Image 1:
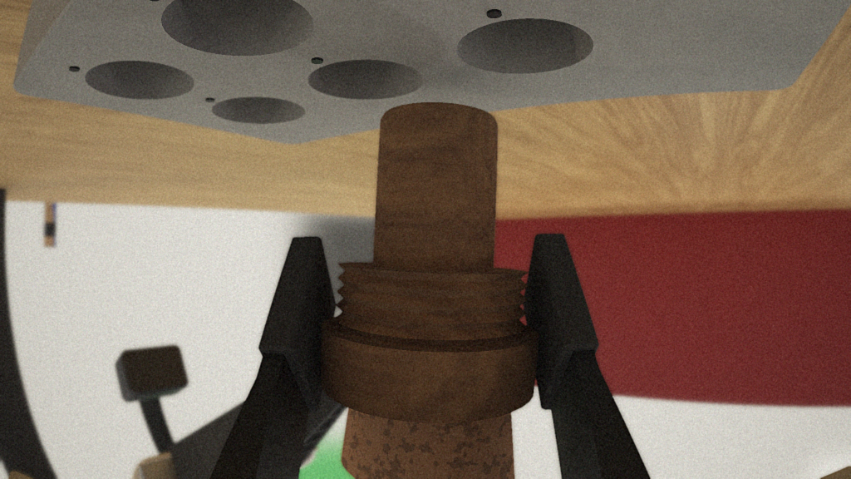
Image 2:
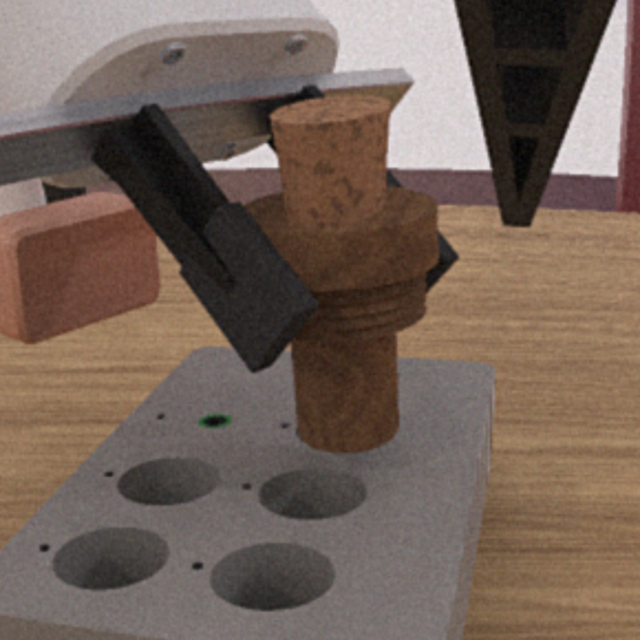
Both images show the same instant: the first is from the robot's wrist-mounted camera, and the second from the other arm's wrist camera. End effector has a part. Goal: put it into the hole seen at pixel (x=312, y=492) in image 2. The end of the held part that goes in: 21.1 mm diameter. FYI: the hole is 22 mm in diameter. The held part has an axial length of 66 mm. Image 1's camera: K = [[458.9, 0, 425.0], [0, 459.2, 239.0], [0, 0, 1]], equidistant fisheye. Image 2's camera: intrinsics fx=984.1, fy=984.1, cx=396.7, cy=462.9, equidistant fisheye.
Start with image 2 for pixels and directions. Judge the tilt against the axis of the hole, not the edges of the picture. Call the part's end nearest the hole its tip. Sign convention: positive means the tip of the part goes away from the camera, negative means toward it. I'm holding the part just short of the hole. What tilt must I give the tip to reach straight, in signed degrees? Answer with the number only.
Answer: -2

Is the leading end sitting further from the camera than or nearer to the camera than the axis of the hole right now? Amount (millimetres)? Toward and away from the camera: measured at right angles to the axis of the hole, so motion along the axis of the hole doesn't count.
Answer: 11 mm further
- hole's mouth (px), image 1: (366, 81)
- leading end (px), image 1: (439, 119)
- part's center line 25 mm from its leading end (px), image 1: (433, 259)
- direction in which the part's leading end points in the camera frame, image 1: [0.04, -1.00, 0.01]
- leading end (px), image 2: (348, 430)
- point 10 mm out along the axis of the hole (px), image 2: (311, 447)
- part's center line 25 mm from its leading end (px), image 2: (342, 317)
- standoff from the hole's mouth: 8 mm
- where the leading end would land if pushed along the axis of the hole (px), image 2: (349, 466)
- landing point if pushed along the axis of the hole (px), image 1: (438, 76)

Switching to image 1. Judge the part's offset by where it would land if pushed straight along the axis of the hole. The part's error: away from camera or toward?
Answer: Toward the camera.
